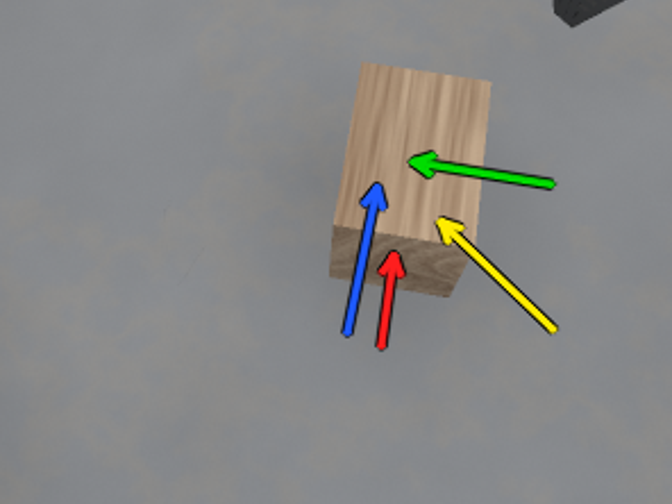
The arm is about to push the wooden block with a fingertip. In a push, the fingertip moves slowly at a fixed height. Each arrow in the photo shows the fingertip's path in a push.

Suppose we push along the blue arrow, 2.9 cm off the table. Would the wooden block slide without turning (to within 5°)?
No.
